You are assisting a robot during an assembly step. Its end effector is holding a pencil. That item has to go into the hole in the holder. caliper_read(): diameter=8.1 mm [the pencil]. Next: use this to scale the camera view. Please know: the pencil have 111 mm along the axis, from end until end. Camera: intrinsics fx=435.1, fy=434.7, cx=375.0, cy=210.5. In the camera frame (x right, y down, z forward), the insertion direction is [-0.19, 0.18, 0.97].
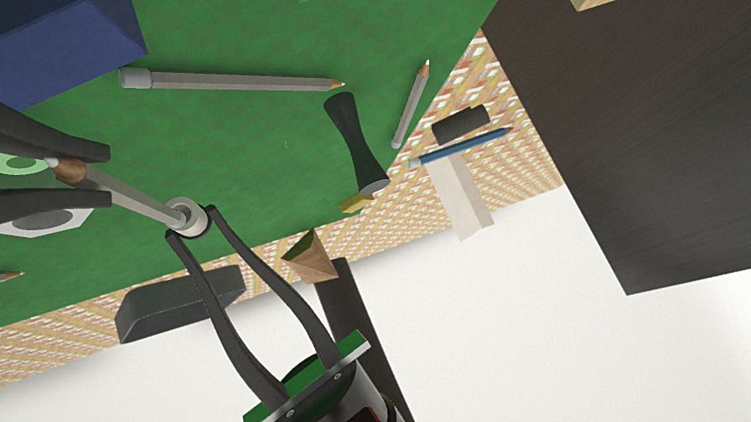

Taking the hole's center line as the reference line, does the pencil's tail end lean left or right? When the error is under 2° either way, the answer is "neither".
neither
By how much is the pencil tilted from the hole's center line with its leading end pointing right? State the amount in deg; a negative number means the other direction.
1
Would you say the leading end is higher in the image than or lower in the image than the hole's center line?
lower
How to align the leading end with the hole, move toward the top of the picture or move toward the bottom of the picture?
up
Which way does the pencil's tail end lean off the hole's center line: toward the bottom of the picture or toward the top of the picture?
down
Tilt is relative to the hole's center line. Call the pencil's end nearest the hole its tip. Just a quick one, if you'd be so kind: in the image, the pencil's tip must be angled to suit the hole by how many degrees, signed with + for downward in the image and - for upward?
+2°
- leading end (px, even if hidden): (177, 220)
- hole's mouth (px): (180, 213)
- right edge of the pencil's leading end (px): (184, 220)
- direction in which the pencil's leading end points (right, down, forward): [-0.16, 0.15, 0.98]
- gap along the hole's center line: 5.4 mm
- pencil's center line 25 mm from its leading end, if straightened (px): (163, 210)
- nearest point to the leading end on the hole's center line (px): (177, 211)
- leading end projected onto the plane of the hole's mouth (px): (180, 221)
